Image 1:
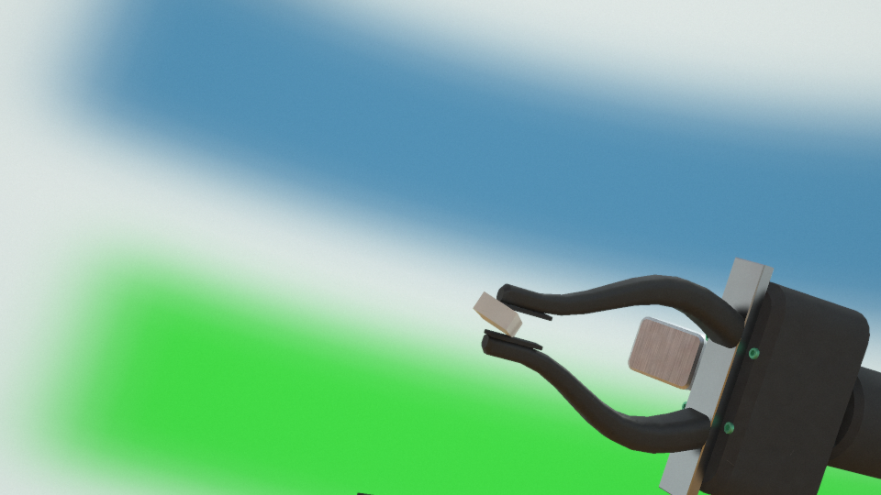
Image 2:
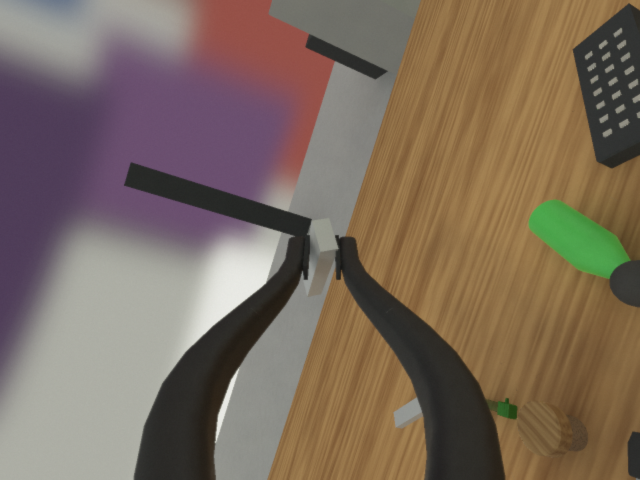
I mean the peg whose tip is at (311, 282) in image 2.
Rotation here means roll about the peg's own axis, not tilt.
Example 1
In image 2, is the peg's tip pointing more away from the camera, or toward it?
away
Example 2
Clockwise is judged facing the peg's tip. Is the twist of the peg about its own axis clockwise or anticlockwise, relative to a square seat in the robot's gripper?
clockwise
